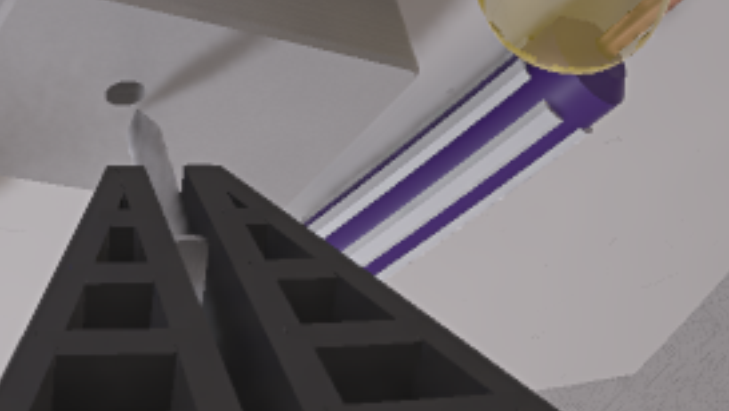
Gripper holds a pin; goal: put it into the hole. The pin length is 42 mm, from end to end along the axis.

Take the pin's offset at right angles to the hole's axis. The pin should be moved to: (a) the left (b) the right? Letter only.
a
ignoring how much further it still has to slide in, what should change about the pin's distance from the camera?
make it closer
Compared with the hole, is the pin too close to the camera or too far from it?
Too far
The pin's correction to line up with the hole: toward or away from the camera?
Toward
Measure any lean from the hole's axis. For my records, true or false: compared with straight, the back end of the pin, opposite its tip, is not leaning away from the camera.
True
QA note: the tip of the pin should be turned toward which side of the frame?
Right
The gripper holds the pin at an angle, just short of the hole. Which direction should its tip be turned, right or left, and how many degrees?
Right, 3 degrees
